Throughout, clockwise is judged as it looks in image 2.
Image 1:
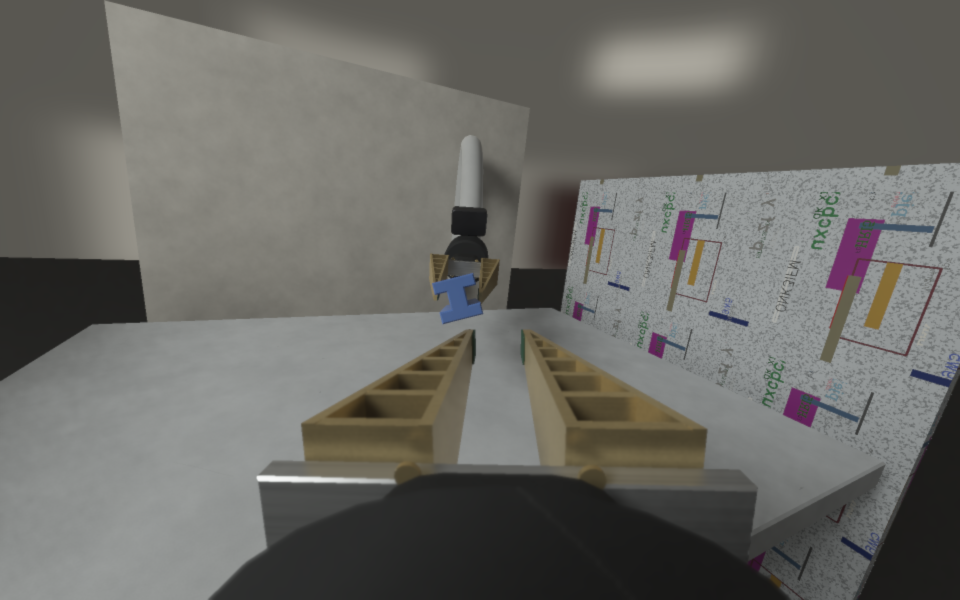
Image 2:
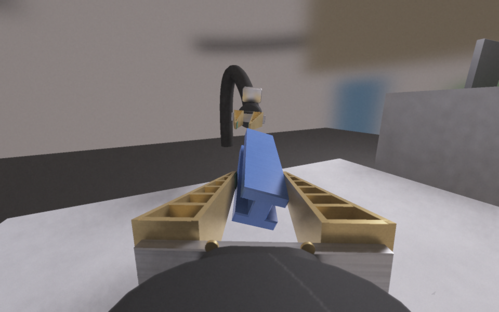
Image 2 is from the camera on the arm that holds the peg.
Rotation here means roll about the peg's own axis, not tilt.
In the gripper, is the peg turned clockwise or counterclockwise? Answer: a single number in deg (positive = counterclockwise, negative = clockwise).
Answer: -19
